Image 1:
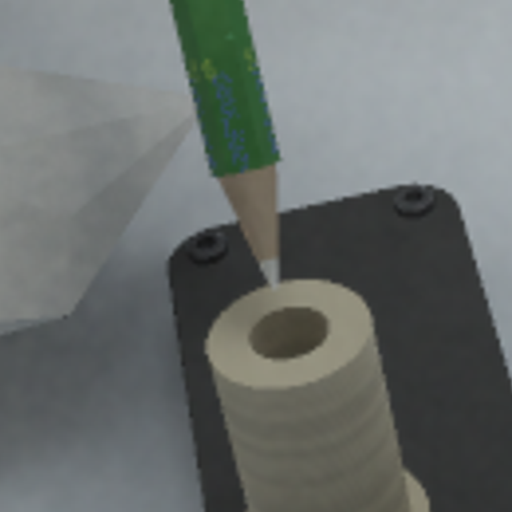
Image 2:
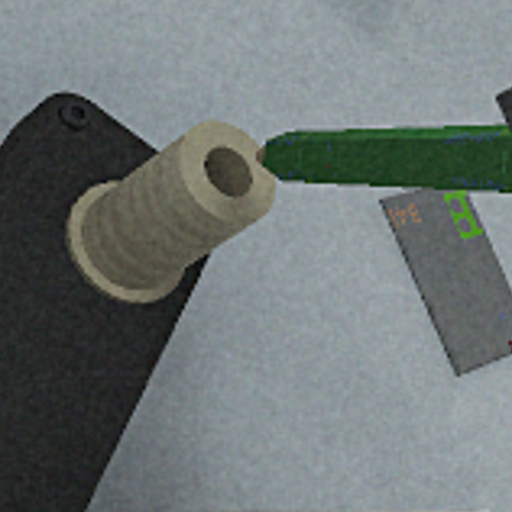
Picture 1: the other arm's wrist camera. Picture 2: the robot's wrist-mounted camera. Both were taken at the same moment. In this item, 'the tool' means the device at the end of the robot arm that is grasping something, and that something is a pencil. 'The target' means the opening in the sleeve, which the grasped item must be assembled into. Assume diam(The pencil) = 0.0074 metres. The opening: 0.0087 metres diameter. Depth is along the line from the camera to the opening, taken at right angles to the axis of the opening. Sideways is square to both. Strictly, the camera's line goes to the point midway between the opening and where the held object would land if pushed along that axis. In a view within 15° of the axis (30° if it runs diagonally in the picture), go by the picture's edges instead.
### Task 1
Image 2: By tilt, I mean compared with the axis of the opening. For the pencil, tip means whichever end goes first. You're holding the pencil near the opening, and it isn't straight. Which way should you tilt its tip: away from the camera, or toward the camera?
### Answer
toward
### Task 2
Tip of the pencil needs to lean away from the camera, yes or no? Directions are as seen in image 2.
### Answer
No
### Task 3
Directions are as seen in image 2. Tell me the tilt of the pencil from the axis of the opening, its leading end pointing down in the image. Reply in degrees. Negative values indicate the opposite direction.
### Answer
-11
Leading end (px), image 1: [275, 289]
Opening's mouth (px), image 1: [289, 332]
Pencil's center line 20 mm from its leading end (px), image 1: [231, 103]
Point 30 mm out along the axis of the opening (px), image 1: [235, 106]
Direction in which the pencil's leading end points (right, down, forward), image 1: [0.21, 0.97, 0.12]
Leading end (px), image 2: [254, 156]
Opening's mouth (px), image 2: [228, 171]
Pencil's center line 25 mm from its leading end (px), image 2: [316, 156]
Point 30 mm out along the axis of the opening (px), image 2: [349, 86]
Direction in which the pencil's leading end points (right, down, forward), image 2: [-0.53, 0.00, 0.85]
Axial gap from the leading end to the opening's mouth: 6 mm
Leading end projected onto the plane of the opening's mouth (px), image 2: [230, 172]
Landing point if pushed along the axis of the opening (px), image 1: [285, 334]
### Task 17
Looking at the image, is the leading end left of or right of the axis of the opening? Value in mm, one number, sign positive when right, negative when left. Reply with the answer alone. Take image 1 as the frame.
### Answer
0
